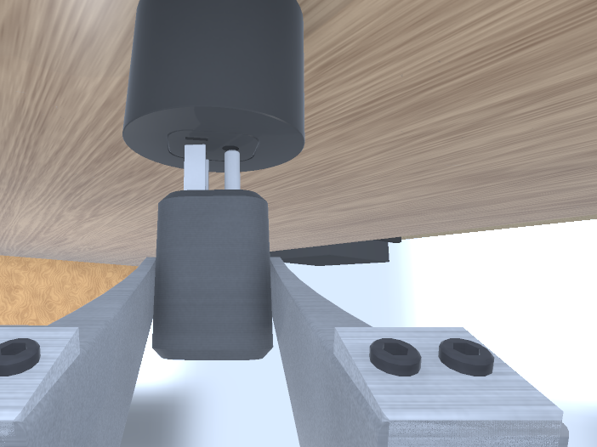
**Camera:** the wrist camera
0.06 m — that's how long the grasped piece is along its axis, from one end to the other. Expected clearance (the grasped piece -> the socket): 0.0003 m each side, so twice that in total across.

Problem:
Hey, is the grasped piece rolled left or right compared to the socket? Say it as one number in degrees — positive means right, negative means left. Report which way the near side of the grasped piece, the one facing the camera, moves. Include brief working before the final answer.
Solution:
Across its leading end, its midline runs from (187, 152) to (239, 151)
Matched to the socket, that would run from (187, 151) to (239, 153)
So it's rolled about 7° left
Answer: -7
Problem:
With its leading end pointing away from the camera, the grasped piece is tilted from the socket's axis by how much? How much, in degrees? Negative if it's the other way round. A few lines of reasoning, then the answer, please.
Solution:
If it were straight, the grasped piece would be seen about 70° from end-on
It's seen about 68° from end-on
Its tail end leans 70 - 68 = 2° towards the camera, so its leading end points away from the camera
Answer: 2
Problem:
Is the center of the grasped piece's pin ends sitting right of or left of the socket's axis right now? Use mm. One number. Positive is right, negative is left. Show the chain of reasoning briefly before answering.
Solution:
Leading end at (213, 152), socket at (212, 147)
Gap along the axis ≈ 1.9 mm
Pushed straight in, it lands at (213, 146)
Its miss has a component of 1.5 px right
Scale that way ≈ 3.13 px/mm
Offset = 1.5 / 3.13 = 0.5 mm
Answer: 0.5
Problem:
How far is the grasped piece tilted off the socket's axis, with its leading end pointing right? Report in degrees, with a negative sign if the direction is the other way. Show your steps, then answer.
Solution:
Leading end at (213, 152)
50 mm back along its center line: (212, 317)
If it were straight, that would be at (205, 317)
The difference has a component of 7.8 px right
At about 3.53 px/mm, that's 7.8 / 3.53 = 2.2 mm
Its tail end leans asin(2.2 / 50) = 3° that way, so its leading end points left
Answer: -3
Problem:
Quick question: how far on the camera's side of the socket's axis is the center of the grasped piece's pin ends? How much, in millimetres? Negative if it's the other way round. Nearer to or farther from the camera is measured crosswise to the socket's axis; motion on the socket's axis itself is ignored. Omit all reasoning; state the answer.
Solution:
0.7
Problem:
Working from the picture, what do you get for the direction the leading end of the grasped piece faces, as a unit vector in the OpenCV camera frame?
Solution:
[0.00, -0.95, 0.30]
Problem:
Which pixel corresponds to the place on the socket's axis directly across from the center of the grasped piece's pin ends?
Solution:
(211, 153)
